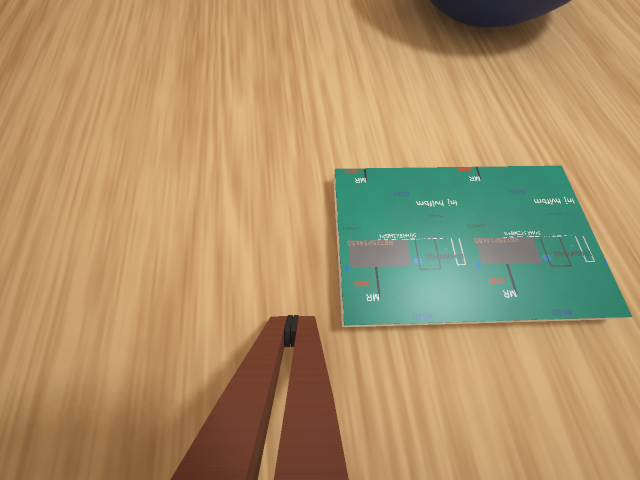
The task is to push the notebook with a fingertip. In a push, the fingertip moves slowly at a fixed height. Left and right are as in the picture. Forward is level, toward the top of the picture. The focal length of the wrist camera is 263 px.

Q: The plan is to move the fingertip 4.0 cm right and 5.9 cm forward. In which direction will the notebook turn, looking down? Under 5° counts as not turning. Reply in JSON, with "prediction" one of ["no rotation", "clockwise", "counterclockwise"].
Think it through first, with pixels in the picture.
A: The push goes from (293, 322) to (371, 207).
In the picture, it goes mostly up.
The center of mass is at (461, 239).
The push's line passes left of the center of mass.
Pushing up, left of the center of mass, turns it clockwise.
Answer: {"prediction": "clockwise"}
